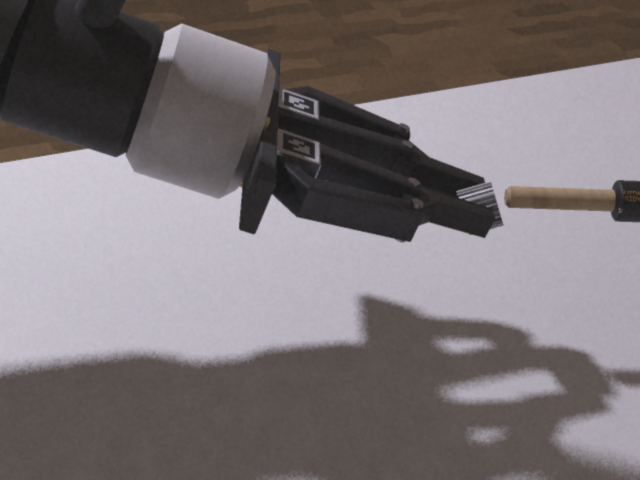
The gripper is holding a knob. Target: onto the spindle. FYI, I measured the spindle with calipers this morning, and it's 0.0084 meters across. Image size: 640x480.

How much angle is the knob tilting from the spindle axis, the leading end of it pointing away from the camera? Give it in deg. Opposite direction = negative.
-11
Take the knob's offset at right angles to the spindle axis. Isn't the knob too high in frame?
No
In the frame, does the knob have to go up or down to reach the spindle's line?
It has to go up in the frame.
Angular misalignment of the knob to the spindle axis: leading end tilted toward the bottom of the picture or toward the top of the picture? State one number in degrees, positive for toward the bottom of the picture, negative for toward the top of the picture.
-18
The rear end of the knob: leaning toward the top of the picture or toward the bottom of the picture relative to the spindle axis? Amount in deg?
down, 18°
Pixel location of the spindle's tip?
[505, 196]
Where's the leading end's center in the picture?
[497, 203]
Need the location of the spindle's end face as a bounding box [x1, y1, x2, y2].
[504, 189, 507, 204]
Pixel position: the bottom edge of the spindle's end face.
[505, 204]
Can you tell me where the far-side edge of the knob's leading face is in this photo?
[496, 202]
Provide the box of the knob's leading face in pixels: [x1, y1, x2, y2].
[491, 183, 503, 223]
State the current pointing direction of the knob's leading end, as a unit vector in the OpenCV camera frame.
[0.95, -0.28, -0.15]
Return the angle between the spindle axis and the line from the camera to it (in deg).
79°
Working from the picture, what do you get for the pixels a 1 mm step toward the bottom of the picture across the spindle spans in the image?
2.6
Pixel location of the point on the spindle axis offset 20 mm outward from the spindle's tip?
[453, 194]
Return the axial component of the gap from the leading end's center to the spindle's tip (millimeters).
3.3 mm
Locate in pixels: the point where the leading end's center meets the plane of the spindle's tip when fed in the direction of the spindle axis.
[506, 203]
